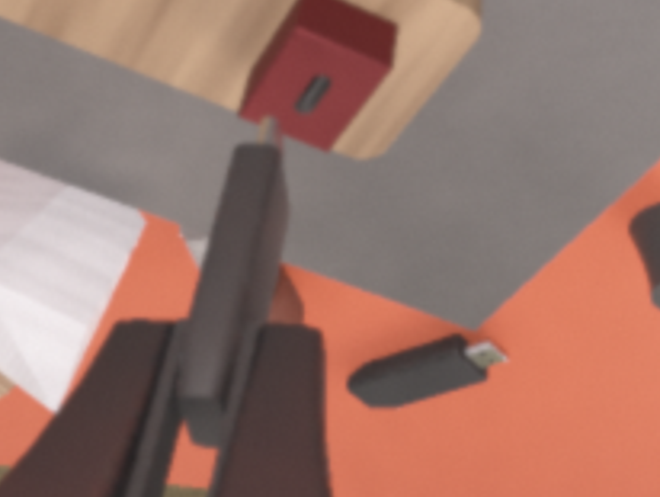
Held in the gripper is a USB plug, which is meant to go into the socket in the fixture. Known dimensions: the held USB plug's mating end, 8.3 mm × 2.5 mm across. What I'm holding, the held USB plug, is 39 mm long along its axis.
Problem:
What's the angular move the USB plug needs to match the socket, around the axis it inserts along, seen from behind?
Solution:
30 degrees clockwise
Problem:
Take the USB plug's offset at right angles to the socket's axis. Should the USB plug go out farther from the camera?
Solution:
No
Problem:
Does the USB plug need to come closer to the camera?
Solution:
Yes.
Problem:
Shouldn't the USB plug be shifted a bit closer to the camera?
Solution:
Yes
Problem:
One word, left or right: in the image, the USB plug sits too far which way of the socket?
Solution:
left
